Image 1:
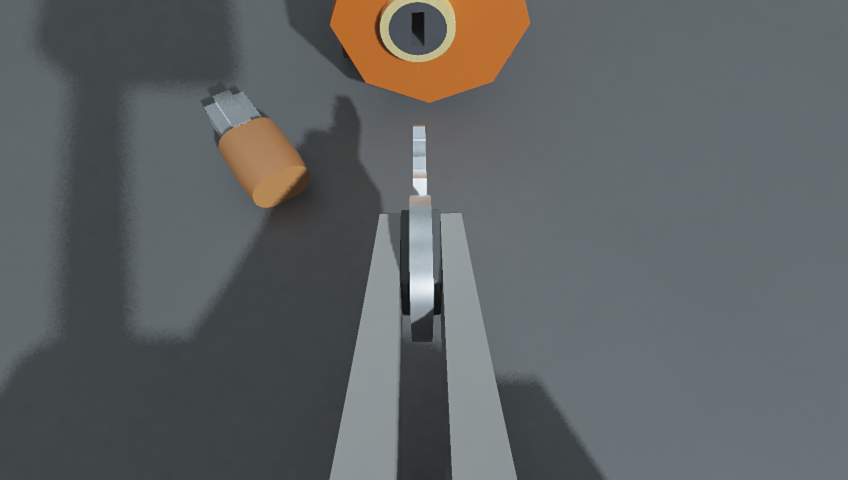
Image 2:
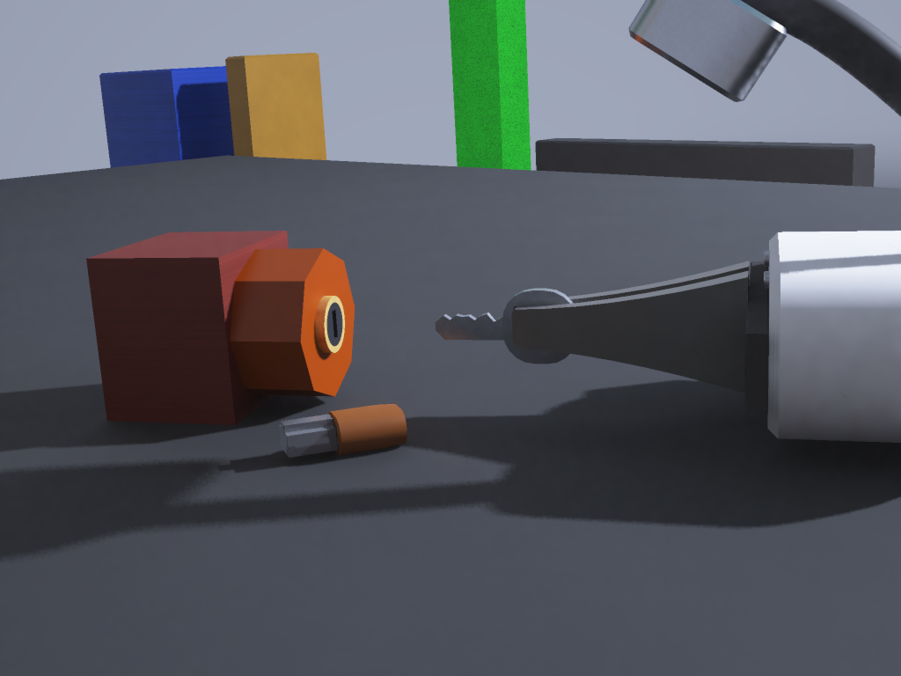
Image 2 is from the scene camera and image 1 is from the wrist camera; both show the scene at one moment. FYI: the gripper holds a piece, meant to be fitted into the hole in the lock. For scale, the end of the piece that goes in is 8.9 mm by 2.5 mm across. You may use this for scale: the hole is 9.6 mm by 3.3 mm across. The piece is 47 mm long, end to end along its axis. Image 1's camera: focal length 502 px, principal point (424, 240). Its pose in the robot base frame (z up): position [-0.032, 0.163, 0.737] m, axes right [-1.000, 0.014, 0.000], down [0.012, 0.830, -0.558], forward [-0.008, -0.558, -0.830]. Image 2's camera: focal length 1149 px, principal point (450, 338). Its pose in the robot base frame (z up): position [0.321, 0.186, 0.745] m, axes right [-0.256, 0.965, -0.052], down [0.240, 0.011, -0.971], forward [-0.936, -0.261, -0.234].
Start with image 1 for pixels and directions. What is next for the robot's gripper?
It's lined up and straight, so guide it straight in.
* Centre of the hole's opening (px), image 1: (417, 29)
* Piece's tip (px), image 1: (418, 129)
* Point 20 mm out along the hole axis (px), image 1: (418, 81)
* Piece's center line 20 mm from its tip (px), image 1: (420, 202)
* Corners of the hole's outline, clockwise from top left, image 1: (410, 12), (424, 12), (424, 46), (411, 46)
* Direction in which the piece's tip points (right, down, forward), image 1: [-0.02, -0.83, 0.56]
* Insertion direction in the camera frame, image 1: [-0.01, -0.83, 0.56]
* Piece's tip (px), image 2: (436, 325)
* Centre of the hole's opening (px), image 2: (334, 324)
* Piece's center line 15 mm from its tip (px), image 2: (480, 325)
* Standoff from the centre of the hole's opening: 35.5 mm
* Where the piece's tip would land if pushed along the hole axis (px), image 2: (334, 324)
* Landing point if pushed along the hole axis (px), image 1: (417, 30)
